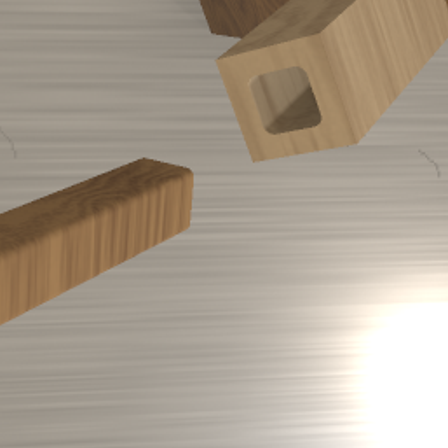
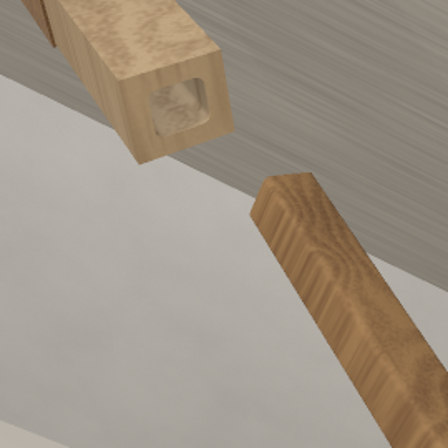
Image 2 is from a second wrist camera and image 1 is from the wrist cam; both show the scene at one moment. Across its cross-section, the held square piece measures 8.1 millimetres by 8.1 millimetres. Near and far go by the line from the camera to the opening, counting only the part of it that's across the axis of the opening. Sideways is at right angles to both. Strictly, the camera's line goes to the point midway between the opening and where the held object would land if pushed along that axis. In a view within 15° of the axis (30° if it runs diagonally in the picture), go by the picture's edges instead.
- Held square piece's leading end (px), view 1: [164, 193]
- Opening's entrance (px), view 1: [284, 101]
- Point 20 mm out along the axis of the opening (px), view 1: [222, 160]
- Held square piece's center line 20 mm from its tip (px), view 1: [70, 236]
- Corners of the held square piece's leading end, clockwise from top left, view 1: [139, 155], [195, 168], [190, 231], [135, 216]
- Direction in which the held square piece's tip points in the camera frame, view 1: [0.63, -0.25, 0.73]
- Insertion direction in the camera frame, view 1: [0.57, -0.46, 0.68]
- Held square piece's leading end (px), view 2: [280, 193]
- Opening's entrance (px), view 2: [179, 107]
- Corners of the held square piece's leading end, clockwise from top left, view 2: [264, 175], [313, 170], [295, 210], [246, 216]
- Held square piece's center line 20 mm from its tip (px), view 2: [346, 294]
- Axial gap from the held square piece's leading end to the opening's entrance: 29.0 mm
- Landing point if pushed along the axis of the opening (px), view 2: [202, 101]
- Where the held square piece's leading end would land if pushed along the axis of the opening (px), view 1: [260, 104]
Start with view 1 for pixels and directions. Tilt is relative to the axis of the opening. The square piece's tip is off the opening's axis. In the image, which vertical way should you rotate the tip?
Up
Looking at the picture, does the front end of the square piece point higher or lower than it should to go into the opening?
lower
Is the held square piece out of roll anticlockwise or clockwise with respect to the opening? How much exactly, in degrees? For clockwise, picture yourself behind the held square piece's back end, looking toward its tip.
21° clockwise
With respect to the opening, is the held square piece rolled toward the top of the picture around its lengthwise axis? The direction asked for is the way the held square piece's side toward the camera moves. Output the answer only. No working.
No
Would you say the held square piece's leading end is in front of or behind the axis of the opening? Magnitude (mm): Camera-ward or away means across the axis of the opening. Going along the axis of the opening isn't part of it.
3.2 mm behind
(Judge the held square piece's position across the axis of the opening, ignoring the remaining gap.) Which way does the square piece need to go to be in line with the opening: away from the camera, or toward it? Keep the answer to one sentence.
It needs to go toward the camera.
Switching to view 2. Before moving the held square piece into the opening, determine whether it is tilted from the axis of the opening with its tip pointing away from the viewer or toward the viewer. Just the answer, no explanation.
Toward
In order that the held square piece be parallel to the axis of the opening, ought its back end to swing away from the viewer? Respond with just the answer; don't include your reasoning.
No
